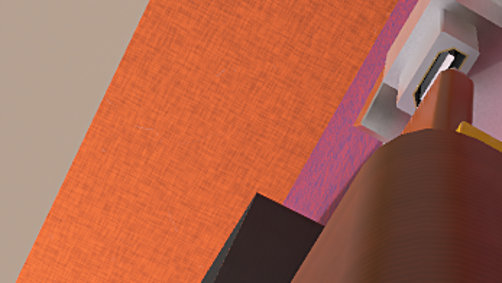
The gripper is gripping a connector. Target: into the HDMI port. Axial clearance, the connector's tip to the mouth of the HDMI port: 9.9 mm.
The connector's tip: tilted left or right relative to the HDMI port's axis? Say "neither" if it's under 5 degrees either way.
neither
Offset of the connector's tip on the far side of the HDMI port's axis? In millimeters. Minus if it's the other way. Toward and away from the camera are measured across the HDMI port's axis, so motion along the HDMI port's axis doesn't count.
0.0
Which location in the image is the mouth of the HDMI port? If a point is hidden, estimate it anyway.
(437, 79)
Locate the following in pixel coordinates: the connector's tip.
(437, 97)
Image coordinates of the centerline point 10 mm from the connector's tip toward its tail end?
(433, 119)
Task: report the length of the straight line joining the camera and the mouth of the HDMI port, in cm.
17.2 cm
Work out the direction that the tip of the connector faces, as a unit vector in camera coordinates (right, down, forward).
[0.06, -0.45, 0.89]
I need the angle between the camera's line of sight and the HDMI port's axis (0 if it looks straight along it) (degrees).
20
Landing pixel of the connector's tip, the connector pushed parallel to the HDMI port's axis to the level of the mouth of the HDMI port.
(437, 79)
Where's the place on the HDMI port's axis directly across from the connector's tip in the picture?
(437, 97)
